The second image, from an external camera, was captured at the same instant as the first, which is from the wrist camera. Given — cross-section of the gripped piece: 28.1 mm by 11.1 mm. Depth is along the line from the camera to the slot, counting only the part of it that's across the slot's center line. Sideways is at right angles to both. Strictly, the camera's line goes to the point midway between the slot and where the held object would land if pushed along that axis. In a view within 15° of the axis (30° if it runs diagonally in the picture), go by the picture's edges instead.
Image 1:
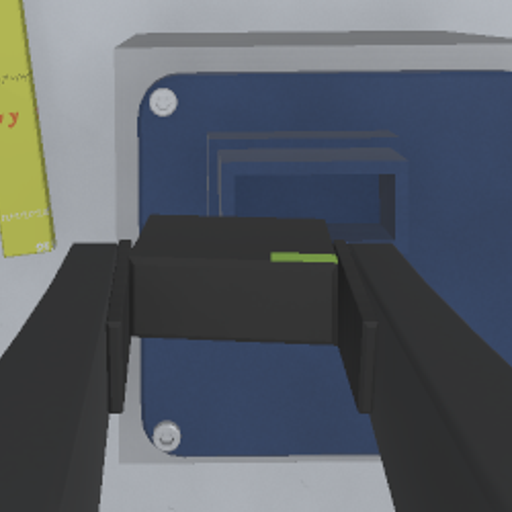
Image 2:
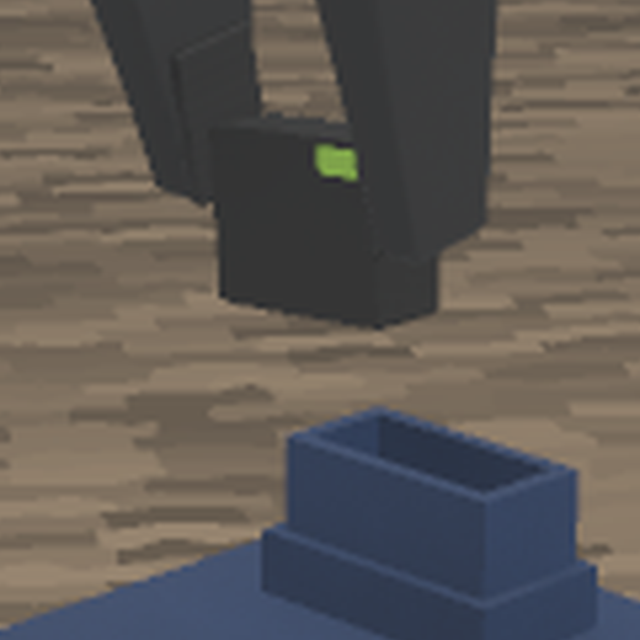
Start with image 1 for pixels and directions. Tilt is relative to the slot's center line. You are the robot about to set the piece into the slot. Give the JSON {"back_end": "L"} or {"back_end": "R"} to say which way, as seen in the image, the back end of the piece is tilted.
{"back_end": "L"}
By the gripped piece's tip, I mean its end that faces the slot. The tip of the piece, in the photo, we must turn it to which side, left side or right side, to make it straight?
left
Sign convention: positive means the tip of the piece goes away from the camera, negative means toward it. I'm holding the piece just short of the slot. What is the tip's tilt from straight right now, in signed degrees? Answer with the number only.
2.3
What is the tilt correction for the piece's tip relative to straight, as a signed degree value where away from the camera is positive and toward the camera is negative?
-2.3°
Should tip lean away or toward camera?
toward
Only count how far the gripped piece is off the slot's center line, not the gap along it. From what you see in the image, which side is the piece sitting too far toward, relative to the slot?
The left
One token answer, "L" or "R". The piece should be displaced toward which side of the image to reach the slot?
R
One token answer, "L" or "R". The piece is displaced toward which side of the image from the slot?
L
